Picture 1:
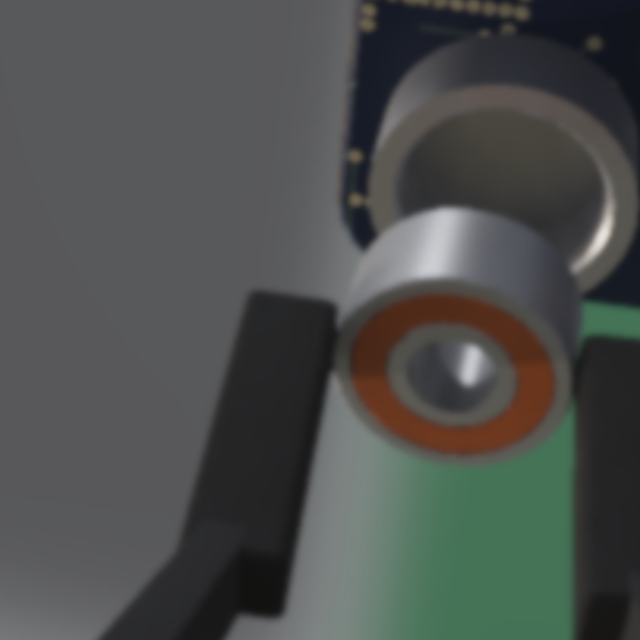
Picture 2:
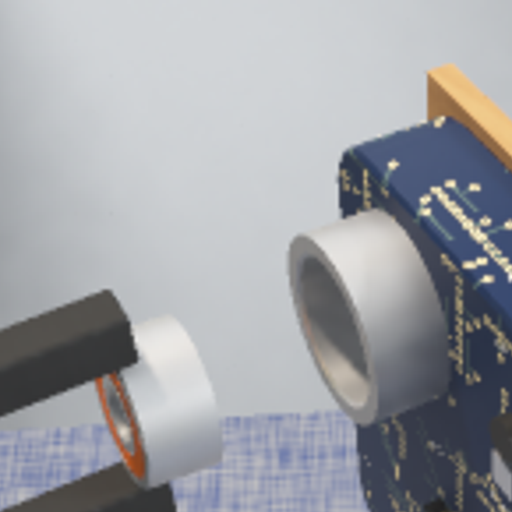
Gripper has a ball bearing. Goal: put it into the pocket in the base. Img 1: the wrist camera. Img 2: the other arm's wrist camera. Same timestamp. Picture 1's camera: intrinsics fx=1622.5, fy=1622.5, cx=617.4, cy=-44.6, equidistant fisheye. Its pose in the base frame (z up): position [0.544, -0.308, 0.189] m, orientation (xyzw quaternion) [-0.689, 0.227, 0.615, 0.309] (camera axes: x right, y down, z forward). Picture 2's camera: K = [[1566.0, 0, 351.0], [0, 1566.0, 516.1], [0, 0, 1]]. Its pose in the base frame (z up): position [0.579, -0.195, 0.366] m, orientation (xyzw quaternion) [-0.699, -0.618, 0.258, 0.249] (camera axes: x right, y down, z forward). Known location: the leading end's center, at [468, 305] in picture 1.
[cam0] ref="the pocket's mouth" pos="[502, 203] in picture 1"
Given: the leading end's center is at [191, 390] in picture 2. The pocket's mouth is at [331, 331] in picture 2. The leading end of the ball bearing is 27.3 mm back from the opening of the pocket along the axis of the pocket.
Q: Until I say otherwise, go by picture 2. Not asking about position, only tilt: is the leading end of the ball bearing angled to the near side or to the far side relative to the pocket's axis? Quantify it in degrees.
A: Far side, 2°

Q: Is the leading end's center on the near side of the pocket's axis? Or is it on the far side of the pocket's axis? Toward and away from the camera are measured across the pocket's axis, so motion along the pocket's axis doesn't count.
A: Near side

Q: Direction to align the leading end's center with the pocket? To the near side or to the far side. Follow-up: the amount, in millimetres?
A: Far side, 4.3 mm

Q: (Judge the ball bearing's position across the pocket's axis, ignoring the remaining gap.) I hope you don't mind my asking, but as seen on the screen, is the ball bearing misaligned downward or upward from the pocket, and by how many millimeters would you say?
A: Downward, 1.0 mm

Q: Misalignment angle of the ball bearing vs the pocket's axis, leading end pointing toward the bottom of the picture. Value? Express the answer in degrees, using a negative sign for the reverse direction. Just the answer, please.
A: 2
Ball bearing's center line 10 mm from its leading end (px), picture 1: [455, 361]
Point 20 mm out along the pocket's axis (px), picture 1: [489, 296]
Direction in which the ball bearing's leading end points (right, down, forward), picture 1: [0.06, -0.40, 0.91]
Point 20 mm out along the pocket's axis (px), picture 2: [224, 371]
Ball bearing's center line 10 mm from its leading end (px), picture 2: [134, 409]
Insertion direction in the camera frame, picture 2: [0.89, -0.37, 0.27]
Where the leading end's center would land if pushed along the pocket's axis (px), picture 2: [340, 334]
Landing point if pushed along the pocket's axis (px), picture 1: [488, 175]

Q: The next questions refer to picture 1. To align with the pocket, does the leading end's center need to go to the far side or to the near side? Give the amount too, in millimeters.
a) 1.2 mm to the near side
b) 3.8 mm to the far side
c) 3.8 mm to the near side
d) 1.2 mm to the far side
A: b

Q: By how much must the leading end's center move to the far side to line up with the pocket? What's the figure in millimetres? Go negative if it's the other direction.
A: 3.8
